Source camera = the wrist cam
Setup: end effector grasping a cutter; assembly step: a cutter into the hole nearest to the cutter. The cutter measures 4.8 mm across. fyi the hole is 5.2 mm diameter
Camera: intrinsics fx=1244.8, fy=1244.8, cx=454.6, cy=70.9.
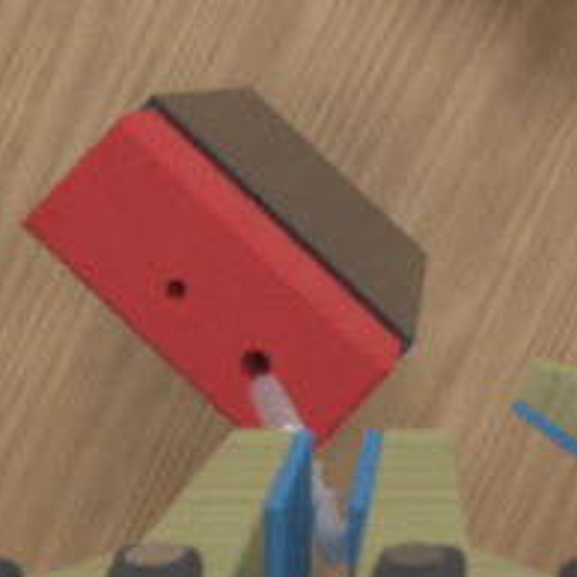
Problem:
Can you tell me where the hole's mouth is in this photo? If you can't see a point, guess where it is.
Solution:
(255, 365)
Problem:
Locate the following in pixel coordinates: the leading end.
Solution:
(264, 390)
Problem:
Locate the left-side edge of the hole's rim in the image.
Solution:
(239, 365)
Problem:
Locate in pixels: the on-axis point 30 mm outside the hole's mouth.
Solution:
(221, 414)
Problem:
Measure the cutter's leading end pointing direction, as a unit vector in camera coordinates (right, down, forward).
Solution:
[-0.26, 0.03, 0.97]
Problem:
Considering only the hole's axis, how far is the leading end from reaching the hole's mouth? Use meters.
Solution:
0.012 m
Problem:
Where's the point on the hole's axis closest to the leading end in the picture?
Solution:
(242, 383)
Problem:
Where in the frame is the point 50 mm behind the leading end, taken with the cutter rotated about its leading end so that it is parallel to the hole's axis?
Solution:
(199, 499)
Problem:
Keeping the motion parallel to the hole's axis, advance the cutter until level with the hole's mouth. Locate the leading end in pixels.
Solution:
(276, 371)
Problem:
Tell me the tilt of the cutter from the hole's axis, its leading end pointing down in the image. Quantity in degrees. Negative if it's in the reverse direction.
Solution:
2
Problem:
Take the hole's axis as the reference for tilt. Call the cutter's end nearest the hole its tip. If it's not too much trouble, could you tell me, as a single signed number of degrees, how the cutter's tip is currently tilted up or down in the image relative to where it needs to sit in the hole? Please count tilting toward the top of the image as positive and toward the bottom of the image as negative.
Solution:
-2°
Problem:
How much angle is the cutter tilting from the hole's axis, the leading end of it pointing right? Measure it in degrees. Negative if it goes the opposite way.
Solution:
-15
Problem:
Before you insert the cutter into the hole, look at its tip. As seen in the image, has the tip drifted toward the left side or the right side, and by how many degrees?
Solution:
The left side, 15 degrees
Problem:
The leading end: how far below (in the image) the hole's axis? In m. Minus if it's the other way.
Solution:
0.001
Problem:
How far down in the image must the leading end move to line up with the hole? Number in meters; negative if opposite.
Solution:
-0.001
